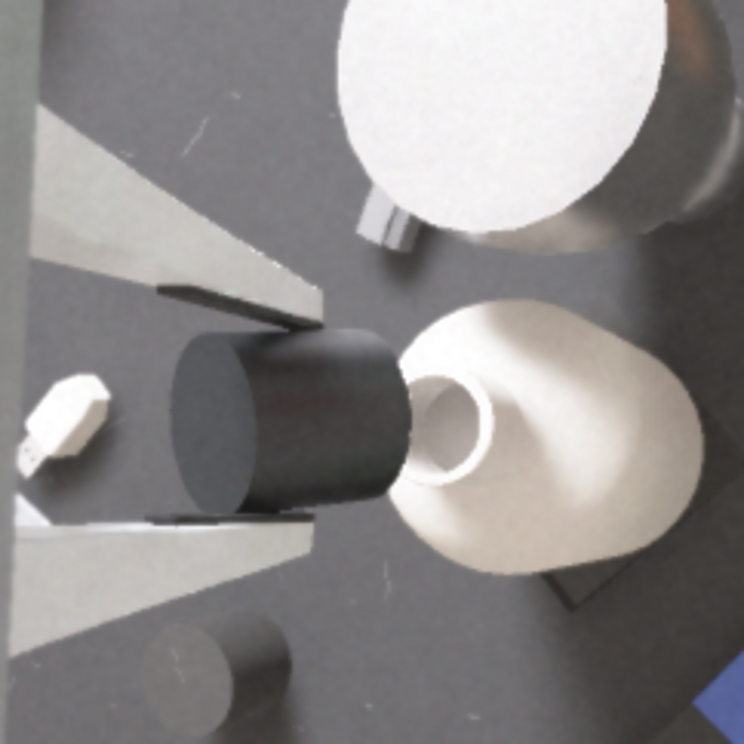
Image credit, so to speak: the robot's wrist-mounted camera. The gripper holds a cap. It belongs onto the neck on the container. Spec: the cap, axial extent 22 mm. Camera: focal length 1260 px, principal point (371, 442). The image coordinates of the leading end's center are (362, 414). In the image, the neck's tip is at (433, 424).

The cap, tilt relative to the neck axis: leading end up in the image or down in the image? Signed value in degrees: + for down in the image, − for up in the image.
-11

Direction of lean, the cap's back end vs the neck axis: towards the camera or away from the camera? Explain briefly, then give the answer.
Leading end at (362, 414)
20 mm back along its center line: (225, 424)
If it were straight, that would be at (292, 403)
The difference has a component of 76.2 px away from the camera
At about 7.47 px/mm, that's 76.2 / 7.47 = 10.2 mm
Its back end leans asin(10.2 / 20) = 31° that way, so its leading end points towards the camera
So: away

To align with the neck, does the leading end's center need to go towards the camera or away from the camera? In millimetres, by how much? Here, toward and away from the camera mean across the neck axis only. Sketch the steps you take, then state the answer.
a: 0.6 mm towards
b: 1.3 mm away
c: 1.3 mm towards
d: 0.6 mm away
Leading end at (362, 414), neck at (433, 424)
Gap along the axis ≈ 22.7 mm
Pushed straight on, it lands at (424, 423)
Its miss has a component of 8.6 px away from the camera
Scale that way ≈ 6.4 px/mm
Offset = 8.6 / 6.4 = 1.3 mm
So: c

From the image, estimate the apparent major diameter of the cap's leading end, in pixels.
171 px

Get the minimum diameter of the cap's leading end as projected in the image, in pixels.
96 px

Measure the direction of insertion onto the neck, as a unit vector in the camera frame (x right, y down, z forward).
[0.40, 0.04, 0.92]

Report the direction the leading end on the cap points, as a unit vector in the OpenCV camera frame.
[0.82, -0.08, 0.56]
